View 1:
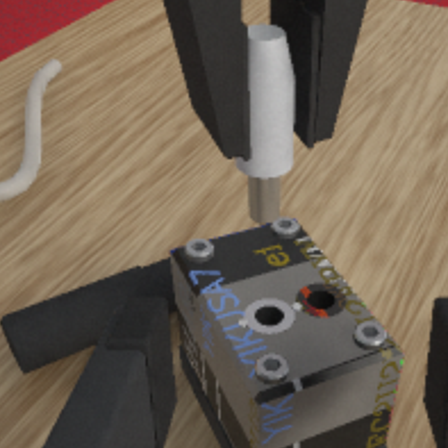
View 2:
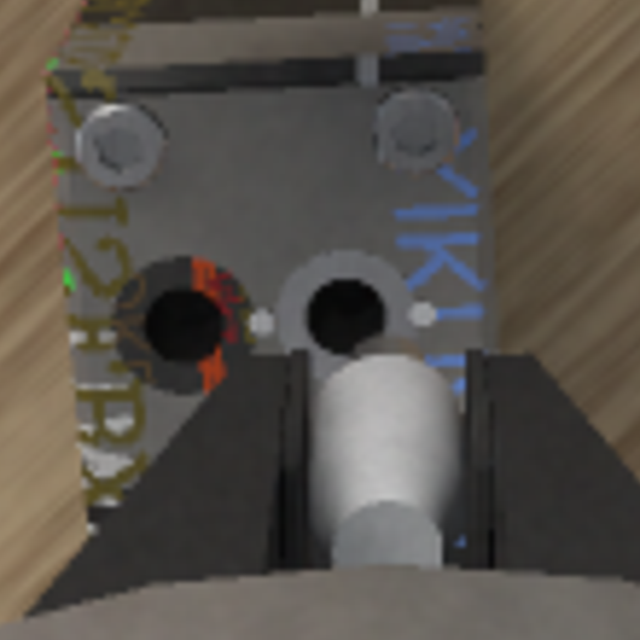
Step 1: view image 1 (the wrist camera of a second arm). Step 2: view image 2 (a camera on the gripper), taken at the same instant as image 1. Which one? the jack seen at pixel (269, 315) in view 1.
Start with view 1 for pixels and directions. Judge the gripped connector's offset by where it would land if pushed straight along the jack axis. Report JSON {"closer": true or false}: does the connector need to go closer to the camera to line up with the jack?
{"closer": false}

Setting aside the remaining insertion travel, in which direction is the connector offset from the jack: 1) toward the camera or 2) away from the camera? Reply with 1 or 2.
1
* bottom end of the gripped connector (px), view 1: [264, 218]
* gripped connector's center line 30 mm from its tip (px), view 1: [263, 46]
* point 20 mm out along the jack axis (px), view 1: [270, 240]
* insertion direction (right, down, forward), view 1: [-0.04, 0.72, 0.69]
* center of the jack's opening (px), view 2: [346, 317]
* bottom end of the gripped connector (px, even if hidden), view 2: [387, 370]
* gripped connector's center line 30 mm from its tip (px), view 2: [388, 538]
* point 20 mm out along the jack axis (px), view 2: [341, 401]
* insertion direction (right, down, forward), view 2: [-0.06, -0.29, 0.96]
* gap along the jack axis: 29.5 mm
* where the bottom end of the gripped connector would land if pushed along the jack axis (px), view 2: [388, 249]
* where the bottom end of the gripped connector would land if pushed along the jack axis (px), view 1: [264, 336]
